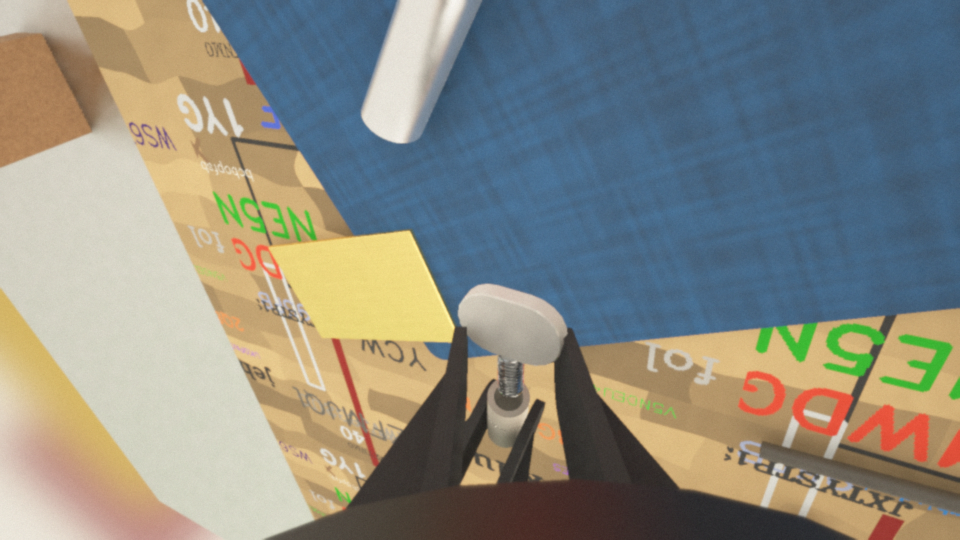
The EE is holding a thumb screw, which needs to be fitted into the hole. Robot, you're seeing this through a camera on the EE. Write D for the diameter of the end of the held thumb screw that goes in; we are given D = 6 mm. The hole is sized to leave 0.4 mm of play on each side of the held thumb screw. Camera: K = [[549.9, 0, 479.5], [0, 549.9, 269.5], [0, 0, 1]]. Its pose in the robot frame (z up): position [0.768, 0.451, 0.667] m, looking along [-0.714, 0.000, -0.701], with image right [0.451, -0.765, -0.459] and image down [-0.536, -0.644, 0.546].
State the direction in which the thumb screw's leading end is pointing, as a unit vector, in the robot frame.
[-0.84, -0.53, 0.00]
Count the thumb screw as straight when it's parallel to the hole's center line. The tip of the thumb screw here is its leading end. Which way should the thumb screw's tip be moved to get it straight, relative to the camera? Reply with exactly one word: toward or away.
away
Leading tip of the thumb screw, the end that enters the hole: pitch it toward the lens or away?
Away
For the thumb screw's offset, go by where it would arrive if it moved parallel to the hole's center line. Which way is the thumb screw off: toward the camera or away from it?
Away from the camera, 1.2 mm.
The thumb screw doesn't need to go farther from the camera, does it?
No, it doesn't.
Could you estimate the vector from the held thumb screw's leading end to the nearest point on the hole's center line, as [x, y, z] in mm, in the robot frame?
[-0.2, -0.3, 1.1]
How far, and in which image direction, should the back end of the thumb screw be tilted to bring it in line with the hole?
3° to the right
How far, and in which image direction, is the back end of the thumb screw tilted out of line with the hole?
3° to the left
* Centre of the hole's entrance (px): [508, 396]
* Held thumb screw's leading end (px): [510, 387]
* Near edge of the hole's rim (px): [507, 411]
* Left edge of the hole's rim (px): [494, 395]
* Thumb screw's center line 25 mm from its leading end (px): [511, 305]
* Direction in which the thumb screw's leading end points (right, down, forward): [0.03, 0.80, 0.61]
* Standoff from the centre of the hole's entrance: 2.8 mm
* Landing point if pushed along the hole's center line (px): [510, 392]
